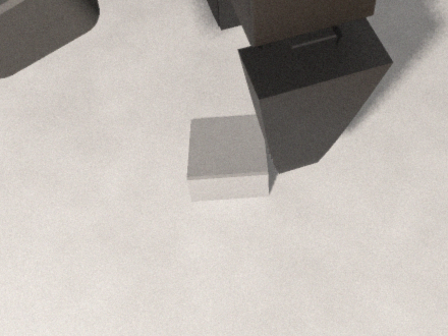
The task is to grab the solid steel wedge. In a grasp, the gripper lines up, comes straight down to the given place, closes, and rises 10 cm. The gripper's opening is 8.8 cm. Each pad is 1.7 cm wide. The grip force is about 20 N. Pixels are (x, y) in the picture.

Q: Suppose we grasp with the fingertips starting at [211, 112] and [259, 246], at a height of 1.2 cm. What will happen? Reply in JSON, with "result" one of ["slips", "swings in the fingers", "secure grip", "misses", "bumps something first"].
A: {"result": "slips"}
